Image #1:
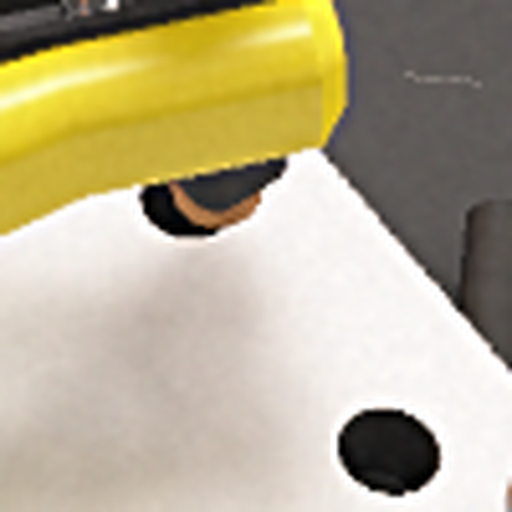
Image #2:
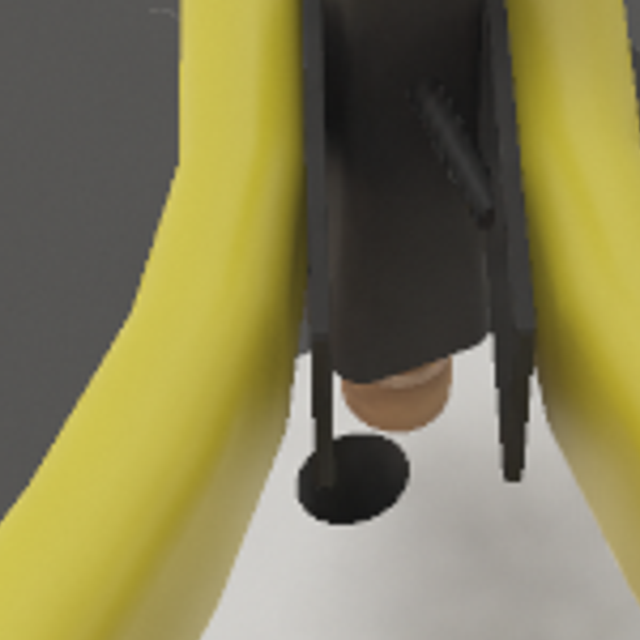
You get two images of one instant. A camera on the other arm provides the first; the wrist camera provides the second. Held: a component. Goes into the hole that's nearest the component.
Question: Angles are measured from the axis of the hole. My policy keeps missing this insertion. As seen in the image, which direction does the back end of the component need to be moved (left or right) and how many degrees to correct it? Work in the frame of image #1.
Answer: Right, 5.5 degrees
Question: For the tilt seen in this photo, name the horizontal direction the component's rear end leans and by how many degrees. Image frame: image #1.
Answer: Left, 5.5°
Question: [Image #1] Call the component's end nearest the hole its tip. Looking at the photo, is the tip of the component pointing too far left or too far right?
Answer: It's pointing too far right.
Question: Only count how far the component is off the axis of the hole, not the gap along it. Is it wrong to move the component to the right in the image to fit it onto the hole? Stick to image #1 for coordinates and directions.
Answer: Yes
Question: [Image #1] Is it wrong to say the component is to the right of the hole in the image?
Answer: No
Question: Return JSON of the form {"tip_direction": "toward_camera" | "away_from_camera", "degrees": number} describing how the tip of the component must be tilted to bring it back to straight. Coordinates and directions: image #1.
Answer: {"tip_direction": "toward_camera", "degrees": 15.0}
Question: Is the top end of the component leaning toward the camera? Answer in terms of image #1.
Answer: Yes
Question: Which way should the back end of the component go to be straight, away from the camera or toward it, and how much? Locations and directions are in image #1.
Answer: Away from the camera, 15.0 degrees.
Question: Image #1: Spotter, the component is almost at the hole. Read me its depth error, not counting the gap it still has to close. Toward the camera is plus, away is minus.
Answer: +4 mm
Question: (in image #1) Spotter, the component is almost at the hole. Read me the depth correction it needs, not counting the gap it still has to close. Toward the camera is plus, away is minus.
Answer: -4 mm
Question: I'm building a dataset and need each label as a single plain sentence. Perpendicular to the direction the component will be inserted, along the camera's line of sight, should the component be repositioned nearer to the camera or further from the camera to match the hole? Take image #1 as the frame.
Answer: It should be repositioned further from the camera.
